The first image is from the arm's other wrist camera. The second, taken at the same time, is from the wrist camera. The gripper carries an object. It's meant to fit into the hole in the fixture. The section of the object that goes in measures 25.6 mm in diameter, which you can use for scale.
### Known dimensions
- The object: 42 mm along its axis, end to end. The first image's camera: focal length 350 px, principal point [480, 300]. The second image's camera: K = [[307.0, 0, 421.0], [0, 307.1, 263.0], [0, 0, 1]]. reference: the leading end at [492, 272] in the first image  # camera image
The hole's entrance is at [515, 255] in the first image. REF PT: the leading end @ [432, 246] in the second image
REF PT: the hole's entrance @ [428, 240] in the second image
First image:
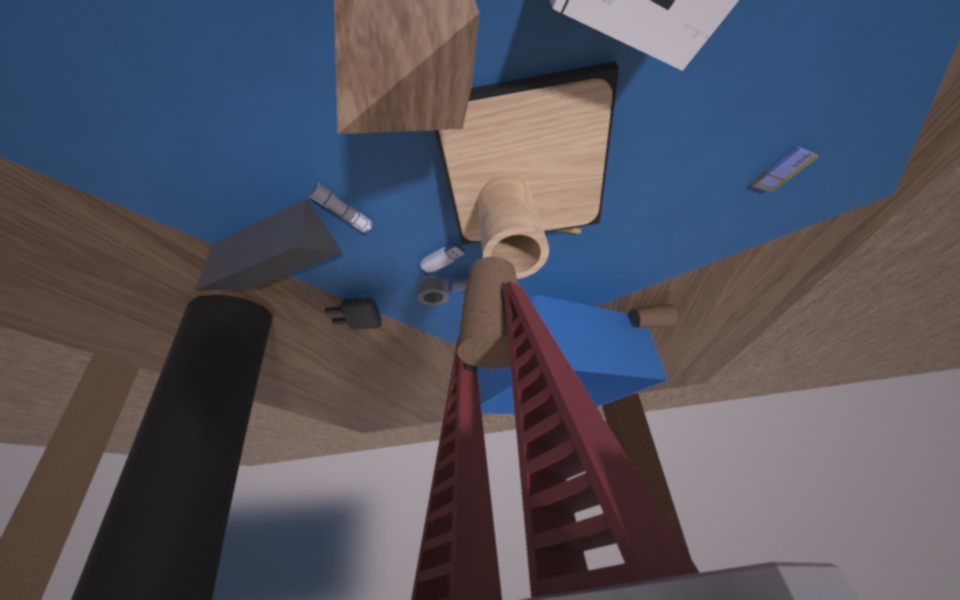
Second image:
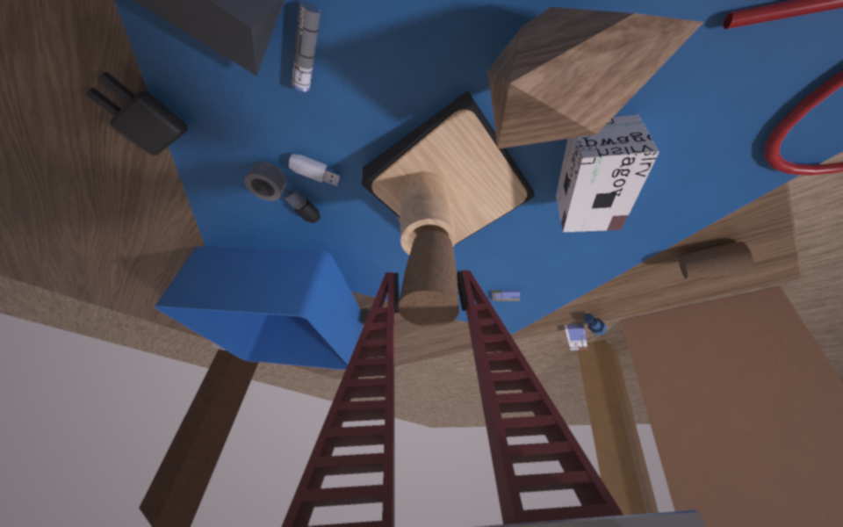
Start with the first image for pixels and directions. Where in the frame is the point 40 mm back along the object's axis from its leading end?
[492, 349]
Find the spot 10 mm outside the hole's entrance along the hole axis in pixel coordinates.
[518, 267]
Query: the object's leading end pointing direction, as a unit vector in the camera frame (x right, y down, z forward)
[0.02, -0.79, 0.61]
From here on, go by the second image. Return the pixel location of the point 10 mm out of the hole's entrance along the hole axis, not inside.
[429, 251]
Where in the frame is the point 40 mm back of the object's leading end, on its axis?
[428, 306]
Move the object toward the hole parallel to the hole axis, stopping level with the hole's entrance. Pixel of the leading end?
[429, 219]
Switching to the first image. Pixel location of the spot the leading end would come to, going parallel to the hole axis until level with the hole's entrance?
[488, 242]
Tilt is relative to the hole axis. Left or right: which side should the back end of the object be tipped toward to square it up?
Right
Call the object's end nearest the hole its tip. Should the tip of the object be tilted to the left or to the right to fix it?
The tip should be tilted to the left.
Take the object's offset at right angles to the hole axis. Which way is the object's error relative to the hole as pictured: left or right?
Left
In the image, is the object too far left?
Yes
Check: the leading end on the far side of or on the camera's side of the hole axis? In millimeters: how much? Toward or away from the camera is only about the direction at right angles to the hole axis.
Camera's side, 11.4 mm
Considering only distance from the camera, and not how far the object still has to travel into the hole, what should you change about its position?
Move it farther from the camera
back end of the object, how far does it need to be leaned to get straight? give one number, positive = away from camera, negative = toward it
-5°
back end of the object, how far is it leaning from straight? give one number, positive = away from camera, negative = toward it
+5°
